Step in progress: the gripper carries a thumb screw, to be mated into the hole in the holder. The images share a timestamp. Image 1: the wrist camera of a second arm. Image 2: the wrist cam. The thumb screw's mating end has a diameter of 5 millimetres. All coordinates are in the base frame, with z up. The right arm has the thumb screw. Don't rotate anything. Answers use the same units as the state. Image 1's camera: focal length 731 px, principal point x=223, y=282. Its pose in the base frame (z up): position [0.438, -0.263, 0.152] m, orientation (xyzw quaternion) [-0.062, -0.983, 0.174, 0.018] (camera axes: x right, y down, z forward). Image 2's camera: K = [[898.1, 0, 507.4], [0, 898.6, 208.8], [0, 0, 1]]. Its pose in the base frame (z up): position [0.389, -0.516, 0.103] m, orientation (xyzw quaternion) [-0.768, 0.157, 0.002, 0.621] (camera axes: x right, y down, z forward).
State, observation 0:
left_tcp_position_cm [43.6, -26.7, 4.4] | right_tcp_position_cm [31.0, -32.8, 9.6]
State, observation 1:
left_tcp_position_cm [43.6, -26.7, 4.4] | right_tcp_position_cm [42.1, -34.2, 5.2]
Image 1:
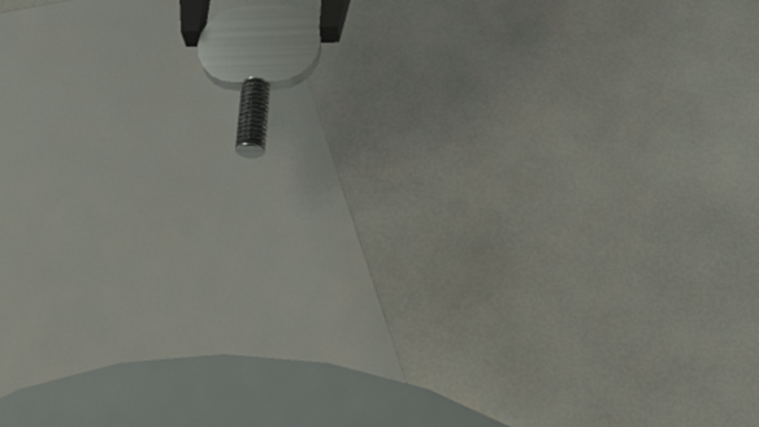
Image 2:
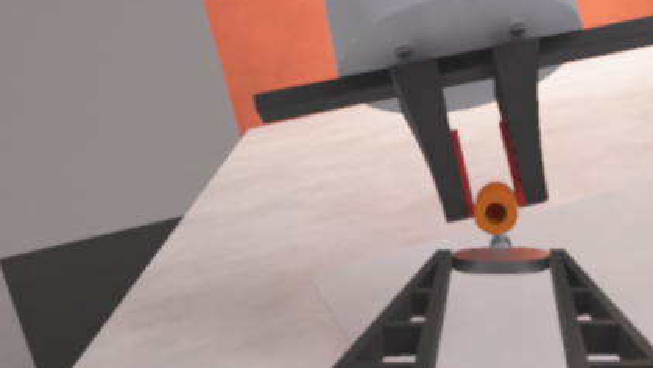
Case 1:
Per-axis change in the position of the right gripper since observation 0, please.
[11.1, -1.4, -4.4]

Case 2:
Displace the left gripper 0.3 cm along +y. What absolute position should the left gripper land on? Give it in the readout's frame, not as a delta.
[43.6, -26.4, 4.4]
